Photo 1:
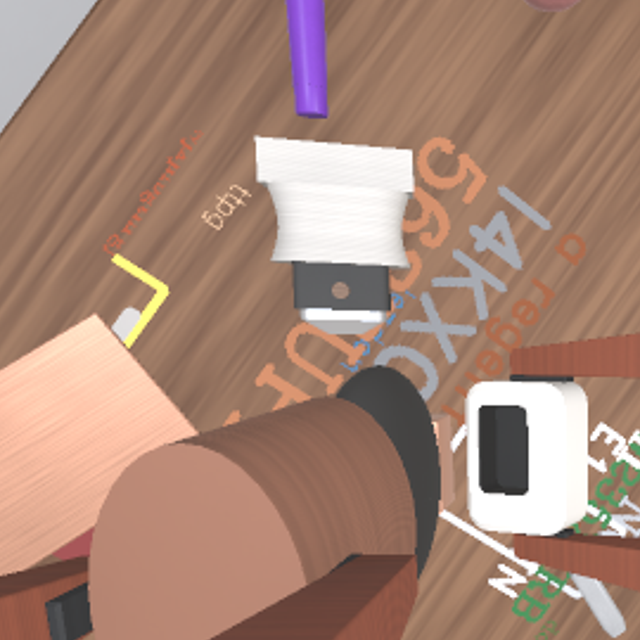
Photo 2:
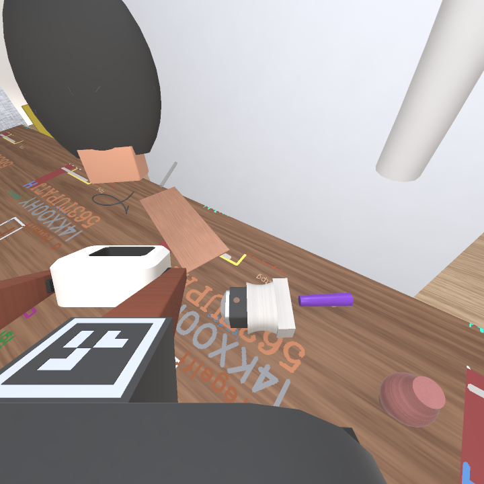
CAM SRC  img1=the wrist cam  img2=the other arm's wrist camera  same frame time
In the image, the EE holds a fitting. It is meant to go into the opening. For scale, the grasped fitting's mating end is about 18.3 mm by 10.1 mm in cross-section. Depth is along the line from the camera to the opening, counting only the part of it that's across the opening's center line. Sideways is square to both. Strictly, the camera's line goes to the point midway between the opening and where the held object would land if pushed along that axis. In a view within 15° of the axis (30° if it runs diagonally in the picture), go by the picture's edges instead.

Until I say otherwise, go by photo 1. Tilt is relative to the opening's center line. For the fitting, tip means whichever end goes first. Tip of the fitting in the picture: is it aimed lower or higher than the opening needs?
higher
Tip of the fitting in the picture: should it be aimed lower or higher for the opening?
lower
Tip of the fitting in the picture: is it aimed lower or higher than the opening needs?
higher
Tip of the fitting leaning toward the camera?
No
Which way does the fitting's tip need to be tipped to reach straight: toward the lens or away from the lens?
Toward the lens, by 17°.
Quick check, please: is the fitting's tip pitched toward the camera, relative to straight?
No
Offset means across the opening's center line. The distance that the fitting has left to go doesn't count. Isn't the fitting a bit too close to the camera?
No
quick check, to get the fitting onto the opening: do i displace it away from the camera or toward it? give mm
toward the camera, 1 mm
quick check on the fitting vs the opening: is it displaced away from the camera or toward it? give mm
away from the camera, 1 mm
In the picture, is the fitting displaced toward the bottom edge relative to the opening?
No
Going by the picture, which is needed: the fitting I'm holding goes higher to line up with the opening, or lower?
lower
